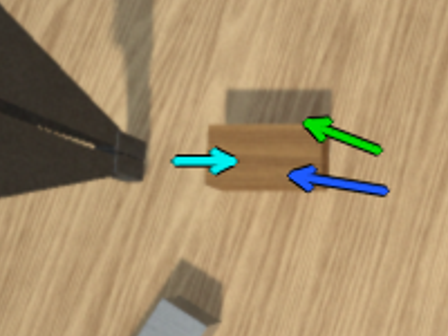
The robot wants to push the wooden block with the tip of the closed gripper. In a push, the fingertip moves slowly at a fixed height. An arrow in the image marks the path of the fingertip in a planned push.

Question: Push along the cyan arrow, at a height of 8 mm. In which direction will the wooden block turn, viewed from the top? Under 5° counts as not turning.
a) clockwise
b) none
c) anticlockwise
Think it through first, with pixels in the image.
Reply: The push goes from (176, 161) to (232, 161).
In the image, it goes mostly right.
The center of mass is at (270, 158).
The push's line passes through the center of mass.
Pushing right, through the center of mass, slides it with almost no turn.
Answer: b
